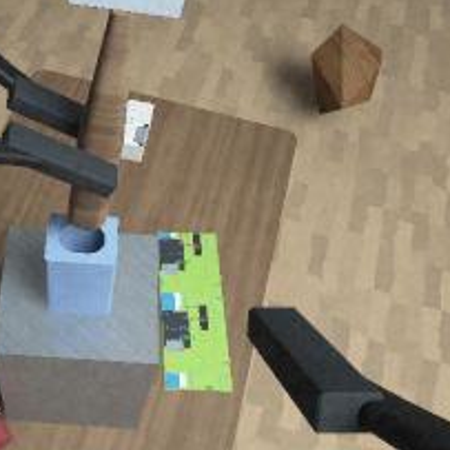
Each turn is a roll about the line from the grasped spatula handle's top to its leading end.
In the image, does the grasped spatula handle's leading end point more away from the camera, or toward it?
away
